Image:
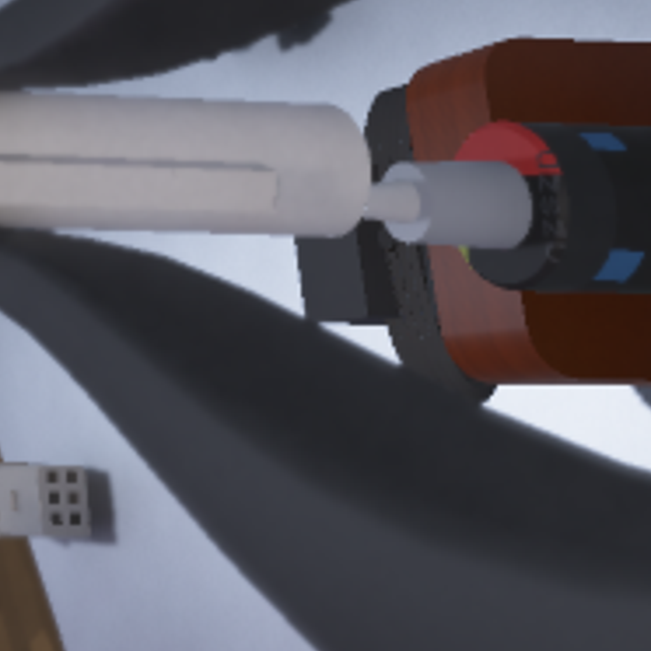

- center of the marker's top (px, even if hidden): (340,200)
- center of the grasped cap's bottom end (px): (331,170)
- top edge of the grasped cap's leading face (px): (329,104)
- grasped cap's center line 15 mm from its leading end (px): (158,164)
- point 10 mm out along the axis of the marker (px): (237,197)
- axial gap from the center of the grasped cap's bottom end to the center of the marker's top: 11 mm
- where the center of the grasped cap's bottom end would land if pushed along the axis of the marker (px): (453,174)
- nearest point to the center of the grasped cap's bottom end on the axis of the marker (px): (228,197)
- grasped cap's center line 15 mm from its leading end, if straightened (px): (158,164)

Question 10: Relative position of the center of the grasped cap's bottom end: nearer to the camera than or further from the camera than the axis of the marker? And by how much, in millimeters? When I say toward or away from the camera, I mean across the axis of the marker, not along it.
15 mm nearer

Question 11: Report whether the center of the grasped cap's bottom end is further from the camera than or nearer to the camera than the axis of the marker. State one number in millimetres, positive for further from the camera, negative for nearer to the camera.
-15
